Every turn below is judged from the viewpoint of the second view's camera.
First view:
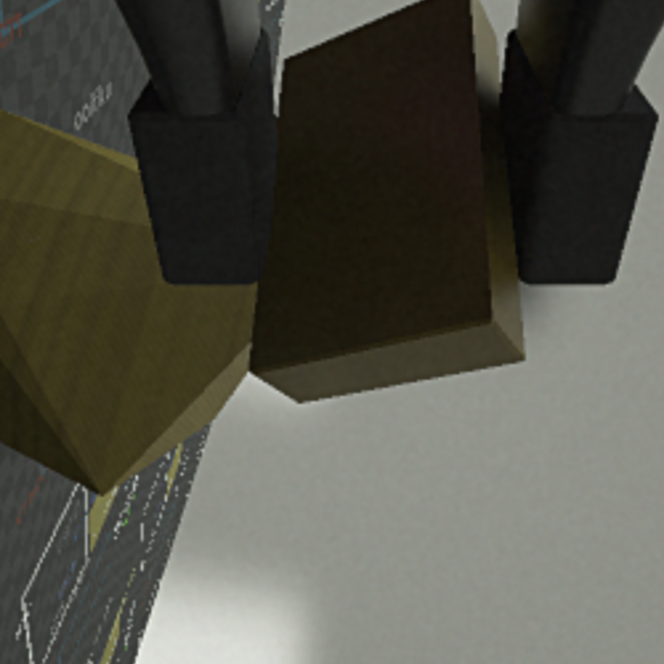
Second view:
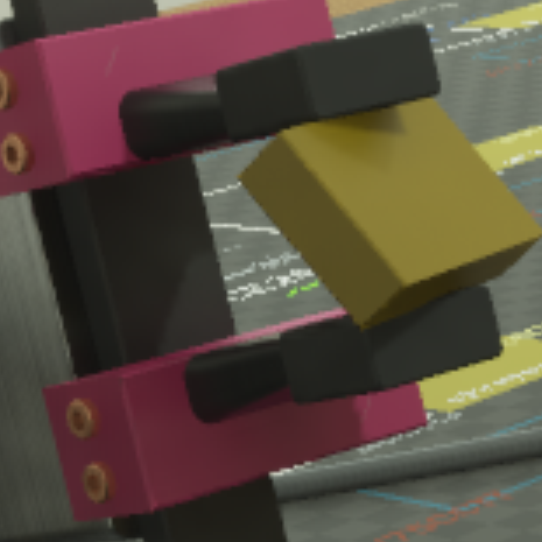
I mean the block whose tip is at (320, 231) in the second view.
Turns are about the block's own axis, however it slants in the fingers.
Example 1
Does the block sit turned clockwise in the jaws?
No

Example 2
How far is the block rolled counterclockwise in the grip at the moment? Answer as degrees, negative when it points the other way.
28
